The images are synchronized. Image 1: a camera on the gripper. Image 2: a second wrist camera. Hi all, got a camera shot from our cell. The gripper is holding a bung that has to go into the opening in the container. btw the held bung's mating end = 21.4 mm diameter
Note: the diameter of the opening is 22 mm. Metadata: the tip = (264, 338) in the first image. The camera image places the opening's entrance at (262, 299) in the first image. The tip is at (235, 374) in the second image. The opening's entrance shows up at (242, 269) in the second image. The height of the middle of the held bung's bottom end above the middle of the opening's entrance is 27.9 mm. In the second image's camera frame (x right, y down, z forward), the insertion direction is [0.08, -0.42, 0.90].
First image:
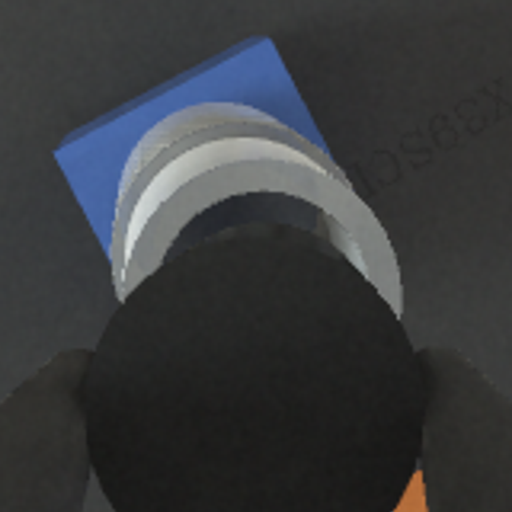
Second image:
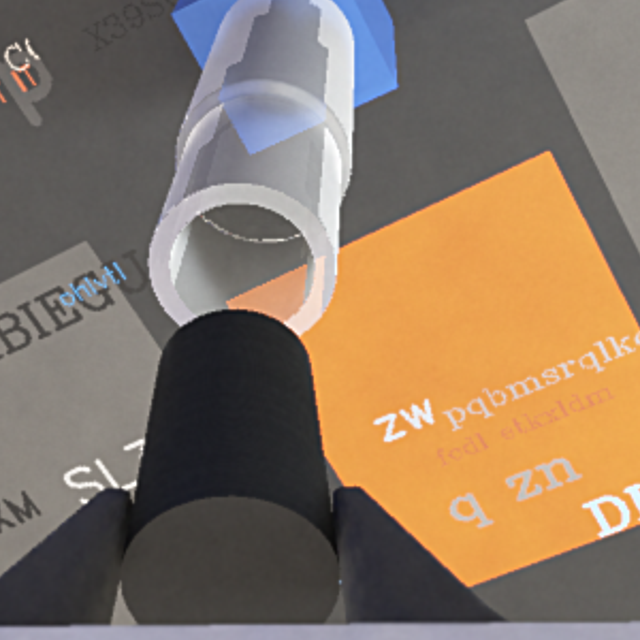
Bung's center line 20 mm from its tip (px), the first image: (259, 372)
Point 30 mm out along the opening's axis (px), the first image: (285, 350)
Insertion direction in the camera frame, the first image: [-0.08, 0.06, 1.00]
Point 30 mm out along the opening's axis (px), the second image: (220, 378)
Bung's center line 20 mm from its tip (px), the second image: (232, 474)
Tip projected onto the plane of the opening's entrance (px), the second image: (253, 273)
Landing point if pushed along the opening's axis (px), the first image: (246, 293)
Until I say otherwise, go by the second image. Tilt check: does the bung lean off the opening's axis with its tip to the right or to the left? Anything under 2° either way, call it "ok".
Left
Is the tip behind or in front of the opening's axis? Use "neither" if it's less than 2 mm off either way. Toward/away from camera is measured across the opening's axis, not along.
neither
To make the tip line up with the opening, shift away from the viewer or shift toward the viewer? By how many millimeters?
0 mm
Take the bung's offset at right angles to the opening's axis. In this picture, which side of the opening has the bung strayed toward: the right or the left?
It has strayed toward the right.
